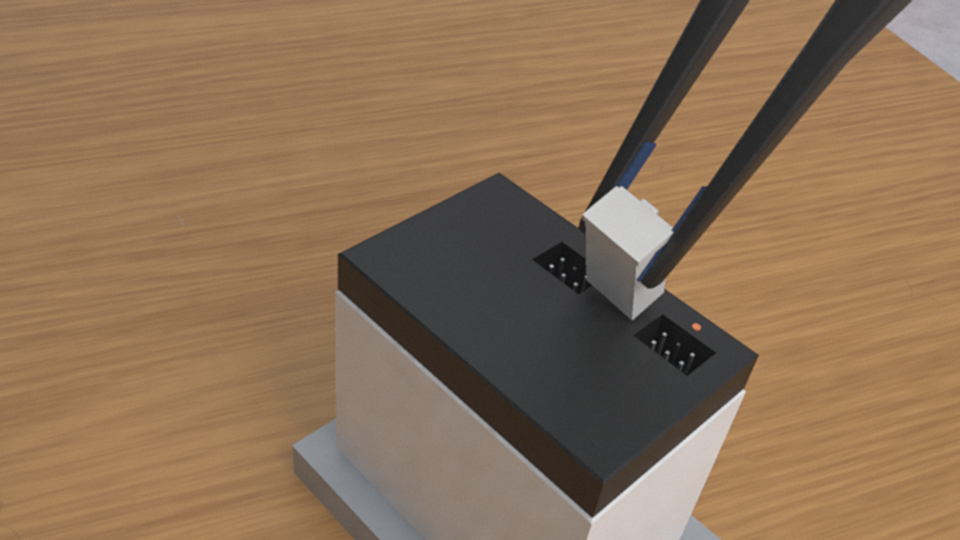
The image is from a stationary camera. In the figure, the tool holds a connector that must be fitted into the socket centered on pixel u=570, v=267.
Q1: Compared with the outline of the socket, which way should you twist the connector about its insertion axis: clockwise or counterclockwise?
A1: Twist it counterclockwise.

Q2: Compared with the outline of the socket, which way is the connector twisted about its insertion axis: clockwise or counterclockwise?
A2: It's twisted clockwise.

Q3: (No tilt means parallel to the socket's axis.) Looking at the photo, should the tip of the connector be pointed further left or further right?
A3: It should be pointed further left.

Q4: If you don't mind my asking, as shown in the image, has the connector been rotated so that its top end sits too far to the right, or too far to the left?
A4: Its top end sits 6° too far to the left.

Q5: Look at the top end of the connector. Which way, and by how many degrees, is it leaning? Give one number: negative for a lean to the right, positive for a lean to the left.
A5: +6°

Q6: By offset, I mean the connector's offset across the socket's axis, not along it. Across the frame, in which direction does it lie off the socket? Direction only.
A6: right

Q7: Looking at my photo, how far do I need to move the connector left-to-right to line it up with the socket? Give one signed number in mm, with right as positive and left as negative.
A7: -14.3 mm

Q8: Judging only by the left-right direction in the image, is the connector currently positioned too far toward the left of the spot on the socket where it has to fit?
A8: No

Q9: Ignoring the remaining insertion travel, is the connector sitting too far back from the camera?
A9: No.

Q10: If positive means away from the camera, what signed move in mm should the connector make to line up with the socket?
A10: +5.4 mm

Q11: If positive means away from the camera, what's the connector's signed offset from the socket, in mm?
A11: -5.4 mm

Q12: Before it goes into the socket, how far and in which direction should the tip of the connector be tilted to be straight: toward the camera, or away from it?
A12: 20° toward the camera
